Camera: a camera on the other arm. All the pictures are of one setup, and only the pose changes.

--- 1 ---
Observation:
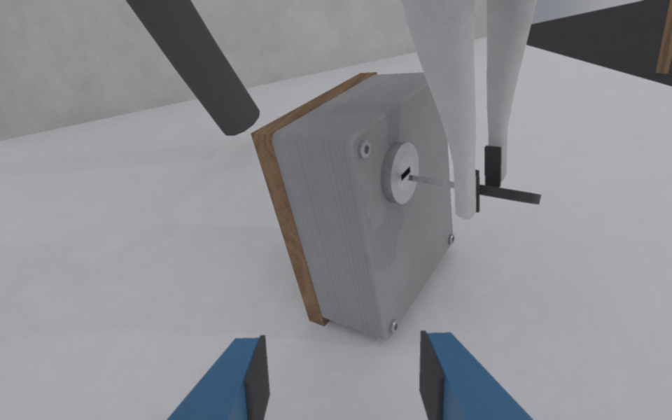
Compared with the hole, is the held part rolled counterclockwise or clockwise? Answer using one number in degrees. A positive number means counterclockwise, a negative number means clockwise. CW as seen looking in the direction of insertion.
-31

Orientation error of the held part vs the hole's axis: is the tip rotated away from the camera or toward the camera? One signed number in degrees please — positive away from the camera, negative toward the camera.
5

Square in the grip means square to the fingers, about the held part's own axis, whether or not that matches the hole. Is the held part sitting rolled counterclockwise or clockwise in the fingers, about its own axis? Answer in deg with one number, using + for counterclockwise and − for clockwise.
-31

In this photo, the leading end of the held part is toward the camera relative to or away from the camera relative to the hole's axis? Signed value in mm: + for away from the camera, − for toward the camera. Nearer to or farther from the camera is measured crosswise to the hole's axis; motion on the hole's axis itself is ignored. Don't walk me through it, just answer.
-0.3

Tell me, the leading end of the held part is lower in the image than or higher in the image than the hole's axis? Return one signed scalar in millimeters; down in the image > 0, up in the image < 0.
1.3
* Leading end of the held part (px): [410, 177]
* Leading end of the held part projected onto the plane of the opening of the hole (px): [404, 177]

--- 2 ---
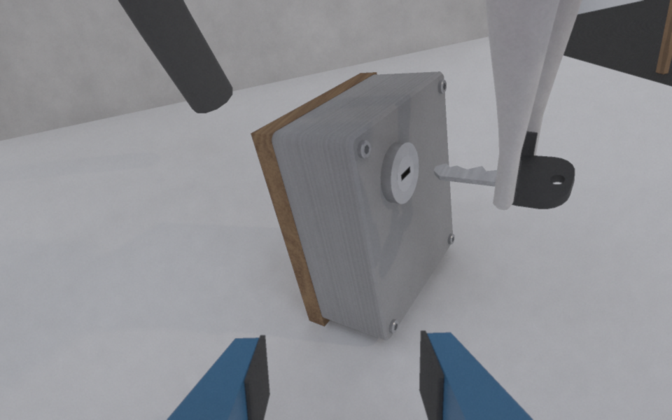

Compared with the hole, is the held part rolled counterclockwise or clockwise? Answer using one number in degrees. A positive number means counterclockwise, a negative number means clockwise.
15

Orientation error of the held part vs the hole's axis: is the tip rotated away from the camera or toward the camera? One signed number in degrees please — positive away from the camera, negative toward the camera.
1

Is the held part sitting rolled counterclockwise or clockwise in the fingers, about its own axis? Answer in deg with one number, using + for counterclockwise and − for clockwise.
15

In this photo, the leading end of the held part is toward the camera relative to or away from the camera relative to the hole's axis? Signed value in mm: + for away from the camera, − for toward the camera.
3.4

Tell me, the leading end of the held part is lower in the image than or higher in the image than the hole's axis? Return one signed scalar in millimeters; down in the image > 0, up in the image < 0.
-2.1
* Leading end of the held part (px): [435, 170]
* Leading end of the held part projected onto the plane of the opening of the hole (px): [410, 168]

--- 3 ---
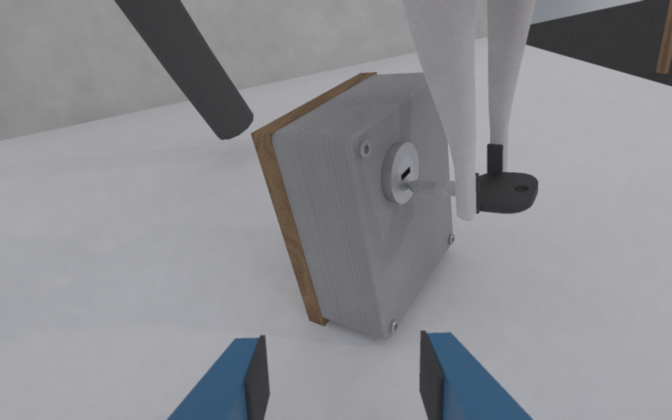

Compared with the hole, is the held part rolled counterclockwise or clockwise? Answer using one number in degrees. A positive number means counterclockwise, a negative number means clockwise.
3

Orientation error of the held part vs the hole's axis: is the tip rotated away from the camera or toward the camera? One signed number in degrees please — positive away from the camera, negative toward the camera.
1

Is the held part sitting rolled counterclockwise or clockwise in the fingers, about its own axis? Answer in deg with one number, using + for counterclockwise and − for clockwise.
3

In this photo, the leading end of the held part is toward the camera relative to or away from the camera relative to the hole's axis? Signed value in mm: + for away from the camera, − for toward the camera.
4.0

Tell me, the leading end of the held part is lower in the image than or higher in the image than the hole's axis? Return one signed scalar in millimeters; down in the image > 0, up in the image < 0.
4.0
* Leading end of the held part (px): [409, 185]
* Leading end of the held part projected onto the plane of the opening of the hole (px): [409, 185]

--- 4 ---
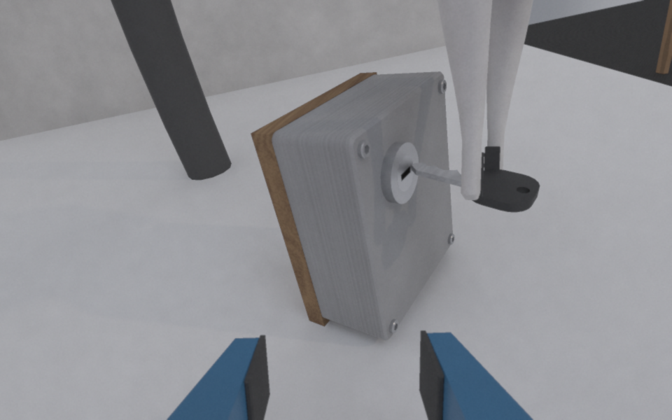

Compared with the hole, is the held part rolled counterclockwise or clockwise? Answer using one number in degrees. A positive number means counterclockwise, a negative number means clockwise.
-1

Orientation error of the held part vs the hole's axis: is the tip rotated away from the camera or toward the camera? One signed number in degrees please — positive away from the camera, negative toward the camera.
0

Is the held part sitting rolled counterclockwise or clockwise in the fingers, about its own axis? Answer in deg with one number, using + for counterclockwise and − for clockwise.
18

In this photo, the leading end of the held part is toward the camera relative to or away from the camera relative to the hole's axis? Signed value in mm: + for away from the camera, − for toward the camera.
4.9

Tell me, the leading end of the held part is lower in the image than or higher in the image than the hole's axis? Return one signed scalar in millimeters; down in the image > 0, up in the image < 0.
-2.7
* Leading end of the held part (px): [413, 166]
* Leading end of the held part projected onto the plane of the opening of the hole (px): [412, 166]

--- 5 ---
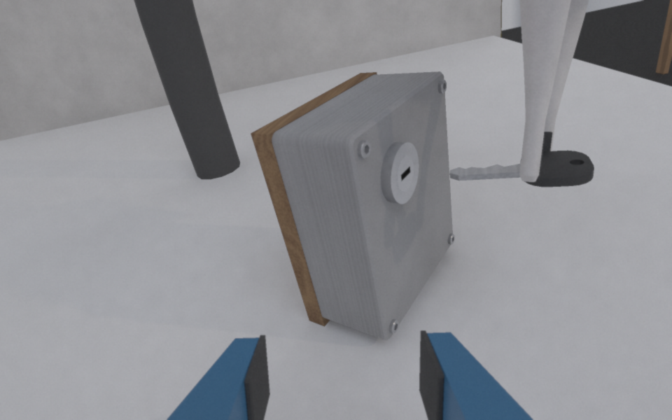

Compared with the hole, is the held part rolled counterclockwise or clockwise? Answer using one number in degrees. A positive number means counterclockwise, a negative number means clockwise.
-1

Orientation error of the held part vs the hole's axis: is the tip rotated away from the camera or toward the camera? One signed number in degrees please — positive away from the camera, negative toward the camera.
-16

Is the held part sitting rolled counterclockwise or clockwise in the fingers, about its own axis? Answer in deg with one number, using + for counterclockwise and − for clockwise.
21

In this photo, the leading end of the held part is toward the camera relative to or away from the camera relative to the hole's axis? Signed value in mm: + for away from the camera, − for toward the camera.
4.5

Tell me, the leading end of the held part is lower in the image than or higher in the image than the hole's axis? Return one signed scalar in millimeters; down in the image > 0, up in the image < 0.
-1.4
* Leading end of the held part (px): [450, 174]
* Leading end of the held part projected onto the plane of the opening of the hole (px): [411, 170]

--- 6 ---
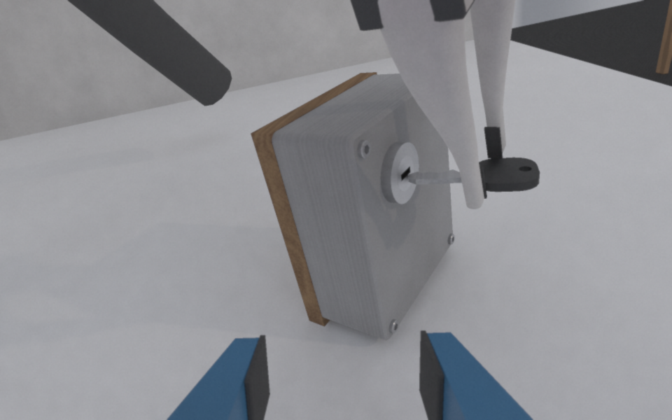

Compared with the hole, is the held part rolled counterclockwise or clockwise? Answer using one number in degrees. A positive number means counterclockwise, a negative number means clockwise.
-1

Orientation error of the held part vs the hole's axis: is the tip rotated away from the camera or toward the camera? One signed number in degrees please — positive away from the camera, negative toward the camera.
-17

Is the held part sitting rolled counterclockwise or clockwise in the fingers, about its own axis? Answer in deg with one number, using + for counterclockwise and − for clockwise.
-21

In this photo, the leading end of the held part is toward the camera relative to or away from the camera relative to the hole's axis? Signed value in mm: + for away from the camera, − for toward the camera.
1.8

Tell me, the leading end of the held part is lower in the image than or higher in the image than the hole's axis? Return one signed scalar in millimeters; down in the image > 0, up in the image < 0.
1.5
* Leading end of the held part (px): [408, 178]
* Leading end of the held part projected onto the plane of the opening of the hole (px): [407, 177]
